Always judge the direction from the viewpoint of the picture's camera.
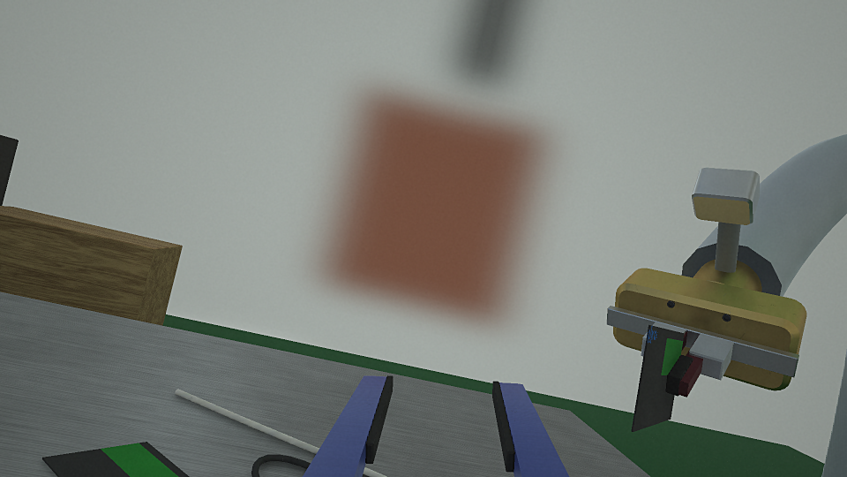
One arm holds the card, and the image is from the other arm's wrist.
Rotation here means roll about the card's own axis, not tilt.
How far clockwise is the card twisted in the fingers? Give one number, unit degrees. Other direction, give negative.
-4
